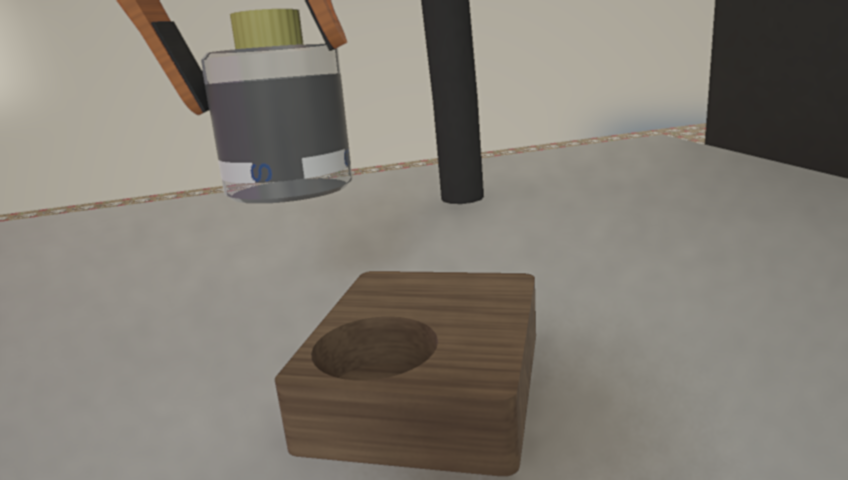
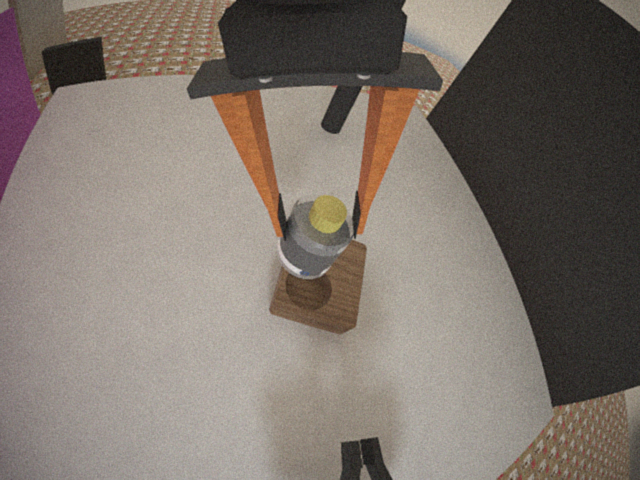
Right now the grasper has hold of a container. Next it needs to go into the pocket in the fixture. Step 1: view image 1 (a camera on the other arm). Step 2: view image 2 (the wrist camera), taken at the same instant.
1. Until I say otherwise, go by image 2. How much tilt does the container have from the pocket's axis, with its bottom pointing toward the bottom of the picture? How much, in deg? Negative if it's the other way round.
3

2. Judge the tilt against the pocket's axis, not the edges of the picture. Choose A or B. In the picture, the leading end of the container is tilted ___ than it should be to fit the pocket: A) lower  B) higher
A

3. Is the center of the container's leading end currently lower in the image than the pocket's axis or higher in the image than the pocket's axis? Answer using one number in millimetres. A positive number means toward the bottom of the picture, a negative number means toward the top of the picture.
-2

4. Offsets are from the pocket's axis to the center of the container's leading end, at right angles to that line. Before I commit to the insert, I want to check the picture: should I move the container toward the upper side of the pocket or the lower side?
Move it toward the lower side in the picture.
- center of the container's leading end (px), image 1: [290, 189]
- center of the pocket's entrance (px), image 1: [374, 345]
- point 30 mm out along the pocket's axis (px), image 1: [366, 277]
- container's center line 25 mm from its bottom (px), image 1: [280, 122]
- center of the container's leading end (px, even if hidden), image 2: [303, 254]
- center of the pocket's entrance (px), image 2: [309, 286]
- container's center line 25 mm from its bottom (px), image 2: [313, 238]
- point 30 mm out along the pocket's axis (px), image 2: [318, 276]
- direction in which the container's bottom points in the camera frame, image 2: [-0.32, 0.51, 0.79]
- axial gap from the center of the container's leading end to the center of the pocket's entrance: 66 mm
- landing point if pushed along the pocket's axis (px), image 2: [286, 282]
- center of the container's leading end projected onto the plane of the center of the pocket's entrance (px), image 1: [315, 346]

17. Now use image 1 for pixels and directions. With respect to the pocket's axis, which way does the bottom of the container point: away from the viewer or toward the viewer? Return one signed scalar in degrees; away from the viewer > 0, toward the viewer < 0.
-3

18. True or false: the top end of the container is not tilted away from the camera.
False

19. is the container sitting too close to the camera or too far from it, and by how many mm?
too far from the camera, 7 mm

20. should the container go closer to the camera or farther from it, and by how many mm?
closer to the camera, 7 mm
